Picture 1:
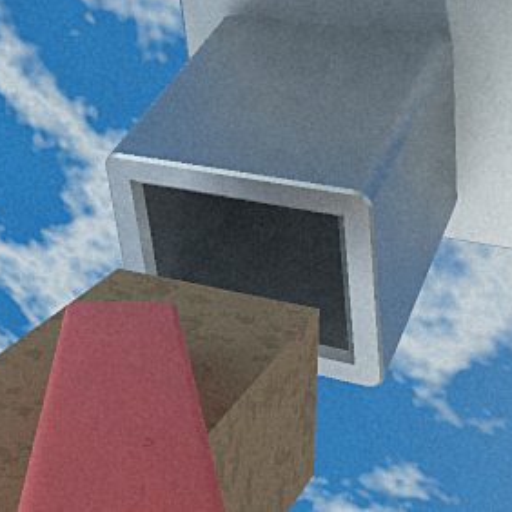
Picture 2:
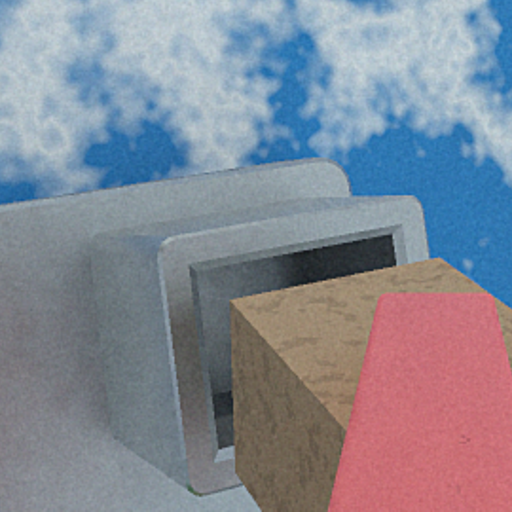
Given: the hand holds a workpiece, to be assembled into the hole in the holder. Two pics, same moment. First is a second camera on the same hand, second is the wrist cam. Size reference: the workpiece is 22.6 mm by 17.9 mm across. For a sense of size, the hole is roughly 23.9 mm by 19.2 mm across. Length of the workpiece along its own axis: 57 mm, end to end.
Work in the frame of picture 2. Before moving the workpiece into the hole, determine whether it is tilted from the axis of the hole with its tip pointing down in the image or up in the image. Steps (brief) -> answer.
Tip at (336, 358)
10 mm back along its center line: (378, 401)
If it were straight, that would be at (376, 368)
The difference has a component of 31.2 px down in the image
At about 11.12 px/mm, that's 31.2 / 11.12 = 2.8 mm
Its rear end leans asin(2.8 / 10) = 16° that way, so its tip points up in the image
Answer: Up

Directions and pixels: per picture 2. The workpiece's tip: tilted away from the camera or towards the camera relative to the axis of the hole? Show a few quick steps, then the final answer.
Tip at (336, 358)
10 mm back along its center line: (378, 401)
If it were straight, that would be at (376, 368)
The difference has a component of 12.2 px away from the camera
At about 9.65 px/mm, that's 12.2 / 9.65 = 1.3 mm
Its rear end leans asin(1.3 / 10) = 7° that way, so its tip points towards the camera
Answer: Towards

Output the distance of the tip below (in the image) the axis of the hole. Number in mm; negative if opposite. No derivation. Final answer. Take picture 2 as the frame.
1.4

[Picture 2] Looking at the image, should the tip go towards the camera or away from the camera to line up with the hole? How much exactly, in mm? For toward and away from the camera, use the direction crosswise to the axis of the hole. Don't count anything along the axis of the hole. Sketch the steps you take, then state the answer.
Picture 2: tip at (336, 358), hole at (312, 337)
Picture 1: tip at (217, 364), hole at (241, 271)
Let g be the gap along the axis, d the offset away from picture 2's camera, and s the offset downward in picture 2
s ≈ 1.4 mm
In picture 2 it looks 2.8 mm out along the axis: 0.37 g + 0.93 d - 0.01 s = 2.8
In picture 1 it looks 9.6 mm out along the axis: 0.71 g + 0.06 d - 0.7 s = 9.6
Solving: g = 15.2 mm, d = -3.0 mm
Answer: Away, 3.0 mm

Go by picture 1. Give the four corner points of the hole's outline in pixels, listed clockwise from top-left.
(138, 187), (335, 220), (346, 356), (159, 315)

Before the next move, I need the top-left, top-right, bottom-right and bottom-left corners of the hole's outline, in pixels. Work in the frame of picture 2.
(198, 271), (395, 233), (419, 399), (221, 451)

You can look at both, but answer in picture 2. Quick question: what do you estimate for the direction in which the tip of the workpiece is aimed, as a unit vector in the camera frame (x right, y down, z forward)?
[-0.47, -0.16, 0.87]

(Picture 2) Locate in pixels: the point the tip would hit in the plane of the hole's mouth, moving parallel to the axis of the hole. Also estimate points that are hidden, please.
(285, 344)

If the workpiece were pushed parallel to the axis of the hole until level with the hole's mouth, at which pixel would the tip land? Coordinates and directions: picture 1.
(267, 276)

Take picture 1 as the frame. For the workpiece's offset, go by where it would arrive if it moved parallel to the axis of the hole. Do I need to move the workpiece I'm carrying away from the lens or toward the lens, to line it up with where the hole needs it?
I need to move it away from the lens.

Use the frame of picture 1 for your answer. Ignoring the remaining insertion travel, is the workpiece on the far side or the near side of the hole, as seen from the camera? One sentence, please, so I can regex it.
It is on the near side.
